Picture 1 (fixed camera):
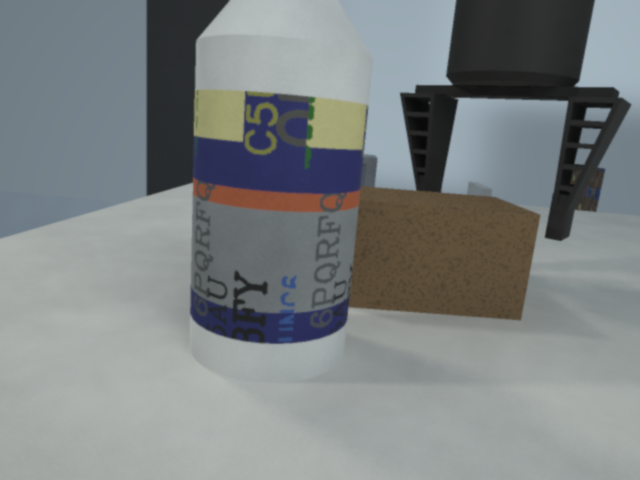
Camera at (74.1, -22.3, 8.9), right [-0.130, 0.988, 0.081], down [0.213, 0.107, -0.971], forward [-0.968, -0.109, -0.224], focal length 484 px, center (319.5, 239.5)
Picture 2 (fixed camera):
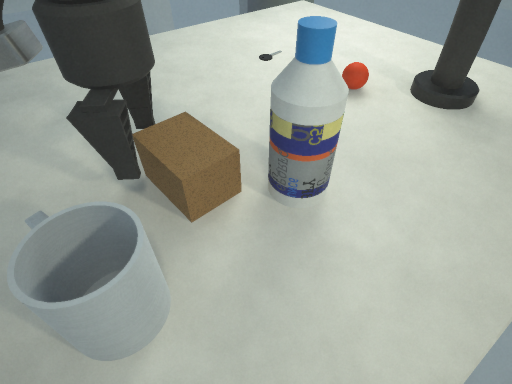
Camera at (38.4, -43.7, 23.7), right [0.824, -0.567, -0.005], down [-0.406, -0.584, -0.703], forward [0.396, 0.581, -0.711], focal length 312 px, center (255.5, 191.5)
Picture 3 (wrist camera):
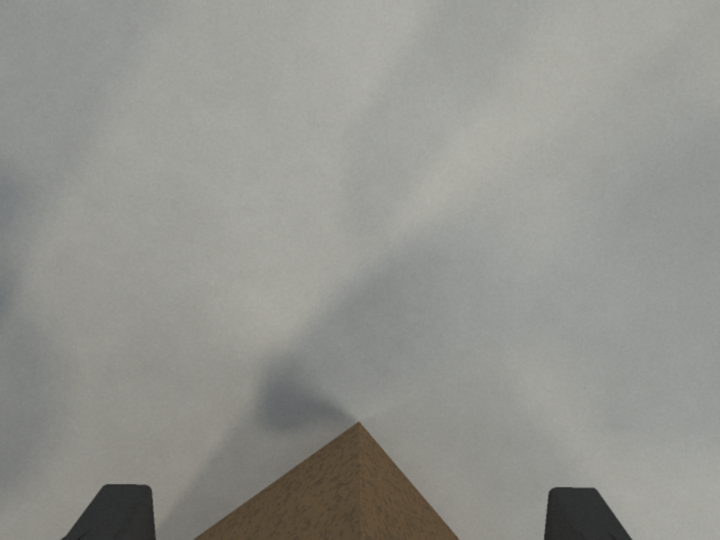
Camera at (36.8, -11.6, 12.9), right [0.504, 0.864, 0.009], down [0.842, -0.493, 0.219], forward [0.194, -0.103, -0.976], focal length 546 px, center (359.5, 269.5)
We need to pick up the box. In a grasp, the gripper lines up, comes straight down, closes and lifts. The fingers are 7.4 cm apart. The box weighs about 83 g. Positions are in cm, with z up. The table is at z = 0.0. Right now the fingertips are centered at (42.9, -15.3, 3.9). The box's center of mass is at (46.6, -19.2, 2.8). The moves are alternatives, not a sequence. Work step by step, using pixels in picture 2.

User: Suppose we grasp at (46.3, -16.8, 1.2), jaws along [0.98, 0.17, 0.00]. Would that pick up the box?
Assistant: Open fingertips: (149, 180) and (205, 150)
Their height above the table: 1.2 cm
Way in: clear.
The fingers overlap it by 4.5 cm from their tips.
Width at the pads: 6.4 cm
Once gripped, the pads press on it head-on.
Weight: about 83 g
Center of mass: (188, 163), 2.4 cm horizontally from the middle of where it's gripped
The pads can hold that.
Answer: Yes

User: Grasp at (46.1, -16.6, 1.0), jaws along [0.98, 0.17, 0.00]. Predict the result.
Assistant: Open fingertips: (147, 181) and (203, 151)
Their height above the table: 1.0 cm
Way in: clear.
The fingers overlap it by 4.6 cm from their tips.
Width at the pads: 6.3 cm
Once gripped, the pads press on it head-on.
Weight: about 83 g
Center of mass: (188, 163), 2.6 cm horizontally from the middle of where it's gripped
The pads can hold that.
Answer: It's held firmly, and lifts cleanly.

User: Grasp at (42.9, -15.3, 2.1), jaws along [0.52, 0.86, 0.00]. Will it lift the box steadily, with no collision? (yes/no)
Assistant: Open fingertips: (149, 142) and (135, 186)
Their height above the table: 2.1 cm
Way in: clear.
The fingers overlap it by 3.6 cm from their tips.
They meet a corner or a slope.
That's too steep for friction to hold.
Answer: no

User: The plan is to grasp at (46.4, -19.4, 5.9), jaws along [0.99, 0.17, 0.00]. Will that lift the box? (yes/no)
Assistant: Open fingertips: (148, 157) and (212, 125)
Their height above the table: 5.9 cm
Way in: clear.
Between the pads: nothing. They close 0.3 cm short of it.
Answer: no

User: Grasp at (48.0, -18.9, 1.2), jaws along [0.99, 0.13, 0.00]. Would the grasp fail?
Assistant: Open fingertips: (172, 184) and (228, 154)
Their height above the table: 1.2 cm
Way in: a finger hits the box at (150, 150).
Answer: Yes

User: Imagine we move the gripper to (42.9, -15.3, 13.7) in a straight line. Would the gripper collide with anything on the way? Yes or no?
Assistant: Path of the gripper's tip: (138, 149) to (105, 52)
Height above the table: 3.9 cm to 13.7 cm
Nothing is in the way.
Answer: No

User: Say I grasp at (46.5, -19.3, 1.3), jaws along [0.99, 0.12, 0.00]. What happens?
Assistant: Open fingertips: (159, 191) and (218, 160)
Their height above the table: 1.3 cm
Way in: clear.
The fingers overlap it by 4.3 cm from their tips.
Width at the pads: 6.3 cm
Once gripped, the pads press on it head-on.
Weight: about 83 g
Center of mass: (188, 163), 0.2 cm horizontally from the middle of where it's gripped
The pads can hold that.
Answer: It's held firmly, and lifts cleanly.

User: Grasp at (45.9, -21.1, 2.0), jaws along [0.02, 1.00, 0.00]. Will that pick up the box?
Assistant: Open fingertips: (176, 162) and (207, 204)
Their height above the table: 2.0 cm
Way in: a finger hits the box at (175, 127).
Answer: No
